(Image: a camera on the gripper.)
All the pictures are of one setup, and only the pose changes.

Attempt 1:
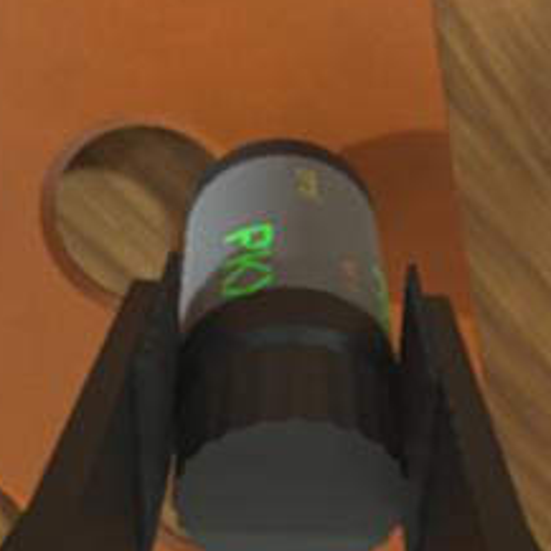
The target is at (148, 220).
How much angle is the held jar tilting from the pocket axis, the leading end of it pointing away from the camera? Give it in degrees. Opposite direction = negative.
-15
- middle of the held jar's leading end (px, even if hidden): (282, 214)
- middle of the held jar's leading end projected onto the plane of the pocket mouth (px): (281, 203)

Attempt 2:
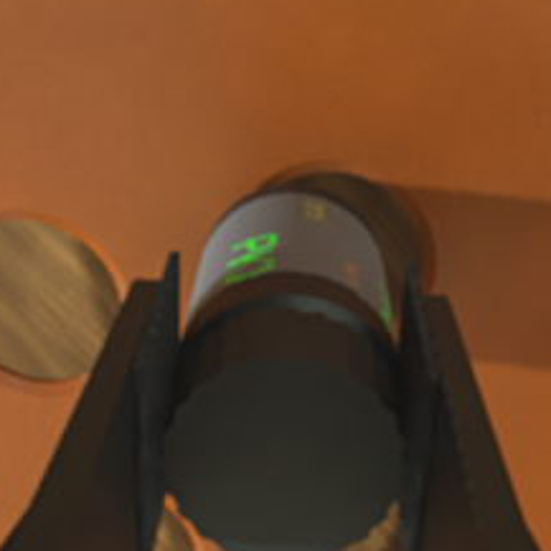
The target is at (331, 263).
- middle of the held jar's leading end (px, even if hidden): (293, 266)
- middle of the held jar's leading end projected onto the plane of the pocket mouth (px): (295, 260)

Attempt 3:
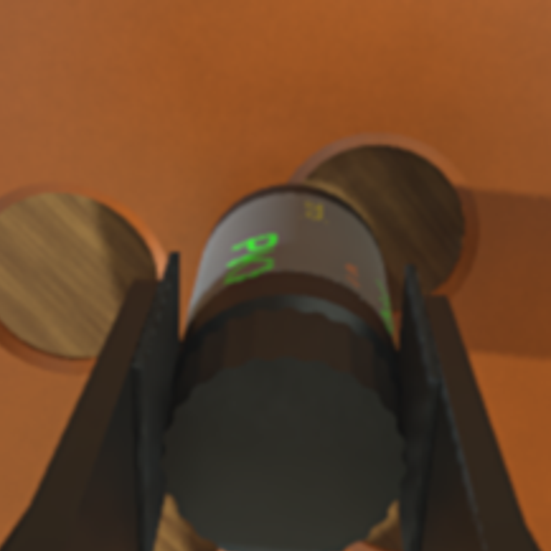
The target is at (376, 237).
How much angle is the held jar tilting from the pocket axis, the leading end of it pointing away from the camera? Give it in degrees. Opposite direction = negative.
0
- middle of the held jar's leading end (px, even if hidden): (293, 266)
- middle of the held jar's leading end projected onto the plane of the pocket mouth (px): (293, 254)

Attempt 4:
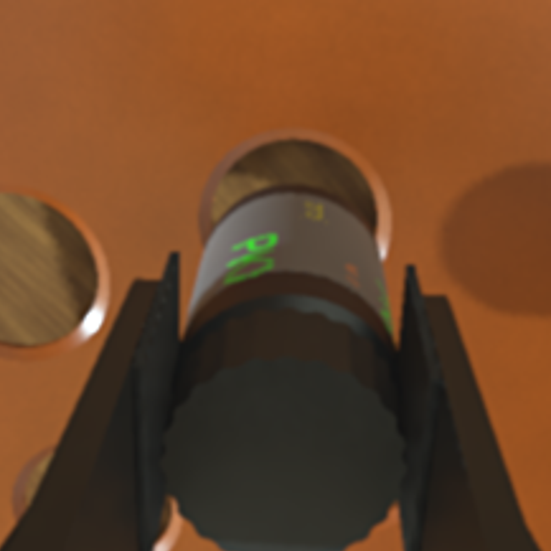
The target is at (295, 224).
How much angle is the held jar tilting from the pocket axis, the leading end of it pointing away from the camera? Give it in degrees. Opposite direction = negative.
0
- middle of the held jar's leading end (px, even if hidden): (293, 266)
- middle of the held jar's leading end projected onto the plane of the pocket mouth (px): (295, 224)

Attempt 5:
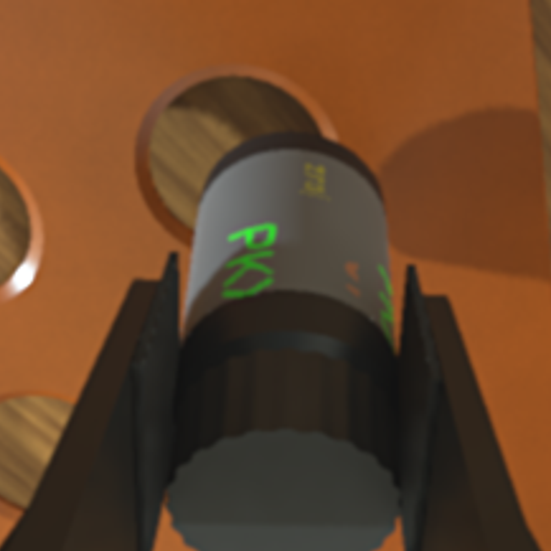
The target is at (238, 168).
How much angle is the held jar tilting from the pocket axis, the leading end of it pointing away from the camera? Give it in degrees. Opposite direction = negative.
-11
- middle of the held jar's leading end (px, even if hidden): (293, 205)
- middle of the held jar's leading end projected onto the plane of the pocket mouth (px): (294, 172)

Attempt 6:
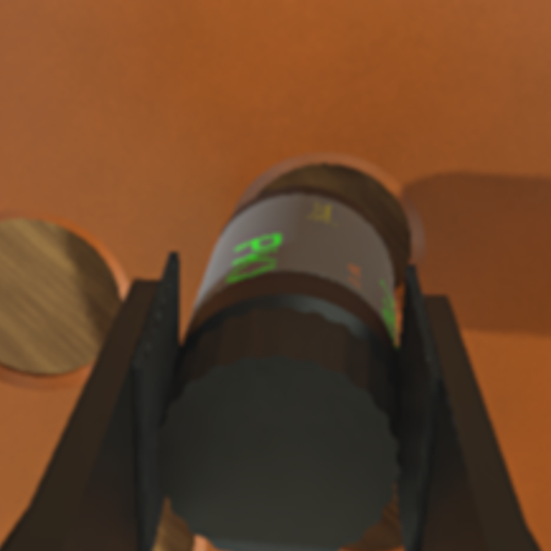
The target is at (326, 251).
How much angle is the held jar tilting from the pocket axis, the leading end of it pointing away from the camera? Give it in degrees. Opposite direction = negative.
0
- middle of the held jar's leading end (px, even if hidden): (303, 267)
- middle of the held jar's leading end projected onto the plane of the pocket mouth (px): (304, 242)

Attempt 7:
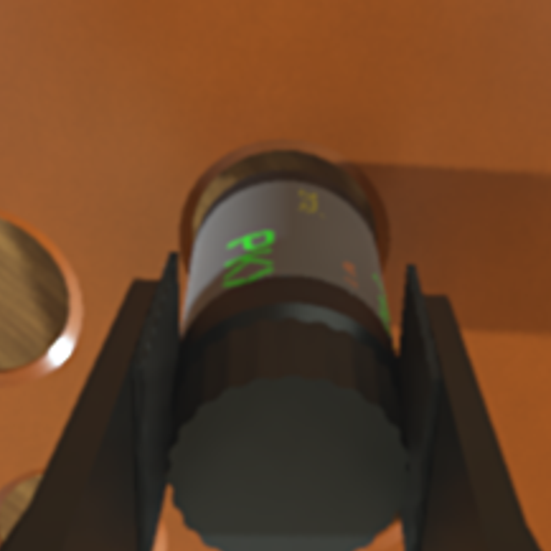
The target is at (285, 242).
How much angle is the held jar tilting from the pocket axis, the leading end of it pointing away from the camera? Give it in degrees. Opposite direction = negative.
0
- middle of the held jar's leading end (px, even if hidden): (285, 250)
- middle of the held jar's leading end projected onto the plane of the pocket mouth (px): (285, 242)

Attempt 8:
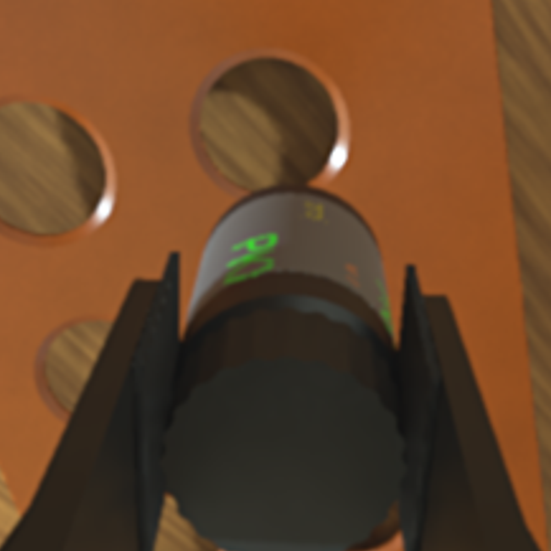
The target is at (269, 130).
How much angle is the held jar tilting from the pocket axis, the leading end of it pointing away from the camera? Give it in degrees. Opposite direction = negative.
2
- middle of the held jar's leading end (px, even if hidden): (293, 266)
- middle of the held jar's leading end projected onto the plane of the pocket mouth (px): (298, 143)
